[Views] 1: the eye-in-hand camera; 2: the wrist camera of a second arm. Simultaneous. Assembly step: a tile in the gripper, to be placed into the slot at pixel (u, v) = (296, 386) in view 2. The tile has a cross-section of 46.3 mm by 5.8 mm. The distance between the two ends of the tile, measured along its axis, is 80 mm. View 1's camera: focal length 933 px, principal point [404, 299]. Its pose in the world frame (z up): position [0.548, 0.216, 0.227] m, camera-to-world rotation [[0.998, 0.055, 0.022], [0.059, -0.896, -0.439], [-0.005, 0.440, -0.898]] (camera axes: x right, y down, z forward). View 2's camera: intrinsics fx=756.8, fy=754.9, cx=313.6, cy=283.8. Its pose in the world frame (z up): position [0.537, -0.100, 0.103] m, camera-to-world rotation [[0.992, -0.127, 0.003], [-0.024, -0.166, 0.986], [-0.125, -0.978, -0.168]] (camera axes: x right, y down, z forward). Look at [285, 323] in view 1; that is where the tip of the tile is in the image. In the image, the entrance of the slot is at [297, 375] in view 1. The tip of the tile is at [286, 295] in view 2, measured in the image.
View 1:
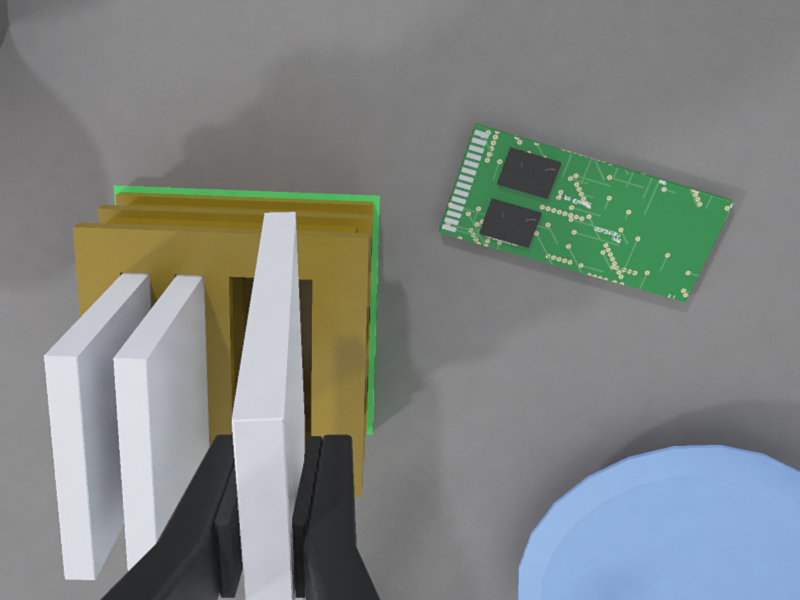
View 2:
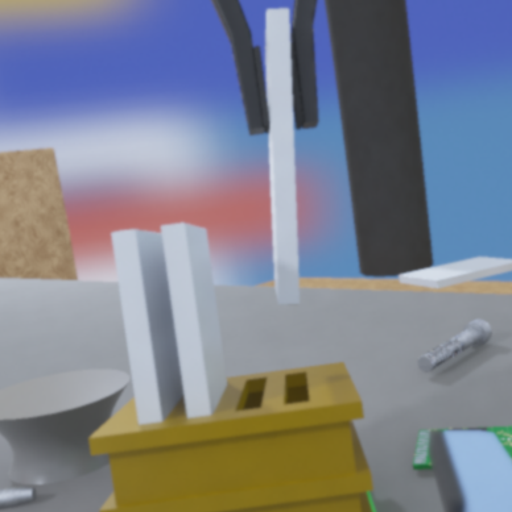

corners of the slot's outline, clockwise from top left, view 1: [283, 278], [312, 279], [311, 465], [283, 465]
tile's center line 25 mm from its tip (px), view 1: [282, 380]
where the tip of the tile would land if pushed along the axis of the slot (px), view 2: [296, 373]

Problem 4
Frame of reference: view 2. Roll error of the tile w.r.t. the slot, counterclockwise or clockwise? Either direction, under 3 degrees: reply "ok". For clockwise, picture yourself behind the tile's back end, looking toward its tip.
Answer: ok
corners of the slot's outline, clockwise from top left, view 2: [285, 374], [306, 371], [309, 401], [283, 404]
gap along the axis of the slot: 24.3 mm
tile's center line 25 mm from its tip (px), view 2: [283, 214]

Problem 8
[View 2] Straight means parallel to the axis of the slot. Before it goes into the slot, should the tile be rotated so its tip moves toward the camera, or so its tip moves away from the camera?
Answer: It should be rotated so its tip moves toward the camera.

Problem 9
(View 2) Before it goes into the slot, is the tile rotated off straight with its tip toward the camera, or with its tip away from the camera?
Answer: It's rotated with its tip away from the camera.

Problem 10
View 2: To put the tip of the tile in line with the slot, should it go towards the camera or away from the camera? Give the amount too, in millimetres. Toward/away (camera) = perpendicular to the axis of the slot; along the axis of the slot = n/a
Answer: 22.0 mm towards

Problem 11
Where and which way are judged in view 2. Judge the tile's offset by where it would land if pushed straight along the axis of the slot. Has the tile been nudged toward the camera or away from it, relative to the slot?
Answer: Away from it
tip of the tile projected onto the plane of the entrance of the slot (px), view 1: [298, 285]

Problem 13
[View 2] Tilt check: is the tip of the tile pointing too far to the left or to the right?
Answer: left

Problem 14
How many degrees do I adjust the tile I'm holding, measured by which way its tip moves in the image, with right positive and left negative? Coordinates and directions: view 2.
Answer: 5°
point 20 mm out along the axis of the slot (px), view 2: [286, 315]
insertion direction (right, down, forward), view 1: [0.00, -0.33, 0.95]
